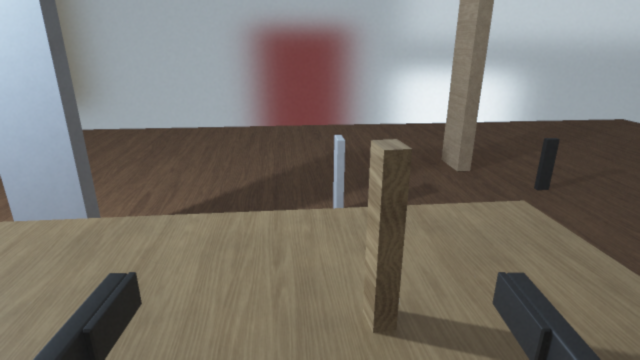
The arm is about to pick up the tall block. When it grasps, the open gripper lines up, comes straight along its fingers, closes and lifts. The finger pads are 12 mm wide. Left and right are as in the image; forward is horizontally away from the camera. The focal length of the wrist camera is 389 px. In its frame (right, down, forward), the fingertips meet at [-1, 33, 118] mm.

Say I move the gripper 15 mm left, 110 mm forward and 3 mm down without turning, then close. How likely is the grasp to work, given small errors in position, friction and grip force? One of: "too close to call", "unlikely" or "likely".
unlikely

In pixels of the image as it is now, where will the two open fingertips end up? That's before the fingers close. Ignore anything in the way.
[197, 176] and [385, 176]

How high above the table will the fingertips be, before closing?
100 mm

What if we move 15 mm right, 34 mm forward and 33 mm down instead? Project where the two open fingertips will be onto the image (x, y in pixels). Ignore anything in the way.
[222, 306] and [482, 305]

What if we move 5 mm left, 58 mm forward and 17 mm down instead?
[190, 242] and [425, 242]
